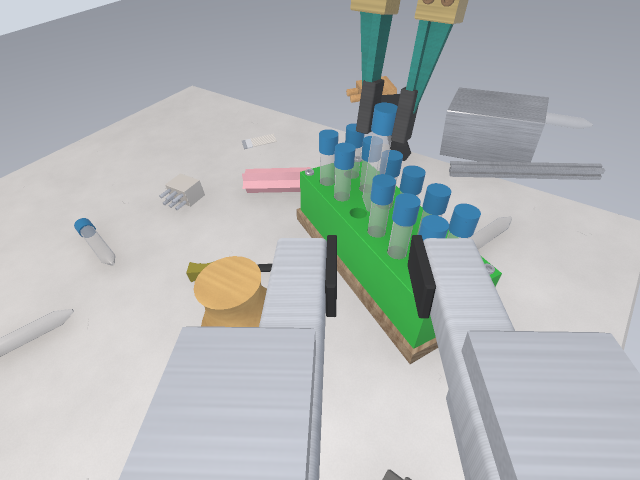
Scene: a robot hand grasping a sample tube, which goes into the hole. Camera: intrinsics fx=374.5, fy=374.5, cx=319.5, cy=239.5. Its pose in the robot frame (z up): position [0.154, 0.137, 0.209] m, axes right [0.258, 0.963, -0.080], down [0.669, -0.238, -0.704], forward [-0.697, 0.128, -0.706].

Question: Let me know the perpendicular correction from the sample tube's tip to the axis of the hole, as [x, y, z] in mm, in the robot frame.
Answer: [-6.7, -4.3, 0.3]

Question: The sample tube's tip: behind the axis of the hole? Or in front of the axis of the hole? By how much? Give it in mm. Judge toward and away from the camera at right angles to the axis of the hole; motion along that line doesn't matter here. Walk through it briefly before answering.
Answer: Tip at x=369, y=210, hole at x=358, y=213
Gap along the axis ≈ 6.5 mm
Pushed straight in, it lands at x=367, y=218
Its miss has a component of 4.1 px toward the viewer
Scale that way ≈ 0.95 px/mm
Offset = 4.1 / 0.95 = 4.3 mm
Final answer: In front, 4.3 mm

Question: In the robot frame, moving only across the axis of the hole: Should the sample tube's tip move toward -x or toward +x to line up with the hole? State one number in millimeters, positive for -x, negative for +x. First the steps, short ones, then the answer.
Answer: Move to the right ≈ -6.6 mm, along [0.41, 0.91, -0.09]
Move away from the viewer ≈ 4.4 mm, along [-0.91, 0.40, -0.07]
x: -6.6 × 0.41 + 4.4 × -0.91 = -6.7 mm
Final answer: 6.7

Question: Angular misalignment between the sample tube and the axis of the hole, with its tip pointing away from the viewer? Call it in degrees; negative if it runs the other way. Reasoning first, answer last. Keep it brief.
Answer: Tip at x=369, y=210
50 mm back along its center line: x=381, y=138
If it were straight, that would be at x=378, y=137
The difference has a component of 0.6 px toward the viewer
At about 0.85 px/mm, that's 0.6 / 0.85 = 0.7 mm
Its back end leans asin(0.7 / 50) = 1° that way, so its tip points away from the viewer
Final answer: 1

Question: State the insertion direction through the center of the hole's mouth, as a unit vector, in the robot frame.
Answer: [0.03, -0.11, -0.99]

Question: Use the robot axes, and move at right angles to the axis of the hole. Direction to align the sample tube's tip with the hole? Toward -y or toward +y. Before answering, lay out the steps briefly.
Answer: Move to the right ≈ -6.6 mm, along [0.41, 0.91, -0.09]
Move away from the viewer ≈ 4.4 mm, along [-0.91, 0.40, -0.07]
y: -6.6 × 0.91 + 4.4 × 0.4 = -4.2 mm
Final answer: -y
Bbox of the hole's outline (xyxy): [349, 207, 367, 218]
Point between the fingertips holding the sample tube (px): x=383, y=134
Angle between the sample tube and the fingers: 9°
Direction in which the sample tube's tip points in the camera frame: [-0.05, 0.73, 0.68]
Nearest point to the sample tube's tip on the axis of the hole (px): x=359, y=205
